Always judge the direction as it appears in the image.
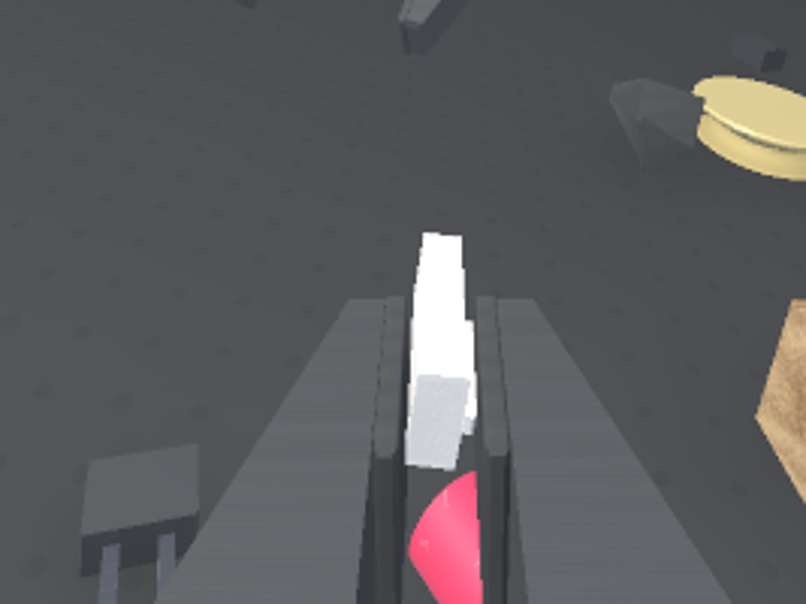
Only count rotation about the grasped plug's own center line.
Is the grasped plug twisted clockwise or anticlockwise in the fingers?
Clockwise
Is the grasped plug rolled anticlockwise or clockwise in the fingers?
Clockwise
